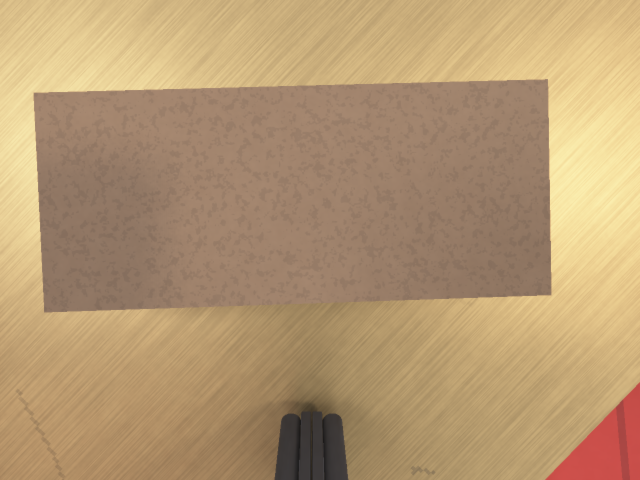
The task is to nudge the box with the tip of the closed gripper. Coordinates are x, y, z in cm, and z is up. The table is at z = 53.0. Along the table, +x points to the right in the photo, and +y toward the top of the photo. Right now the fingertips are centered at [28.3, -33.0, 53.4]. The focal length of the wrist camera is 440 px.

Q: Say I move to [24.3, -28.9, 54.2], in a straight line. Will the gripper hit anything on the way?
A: Yes

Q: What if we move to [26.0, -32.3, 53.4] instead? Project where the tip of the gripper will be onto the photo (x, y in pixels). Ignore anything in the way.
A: [179, 432]

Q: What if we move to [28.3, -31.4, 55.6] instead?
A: [310, 435]
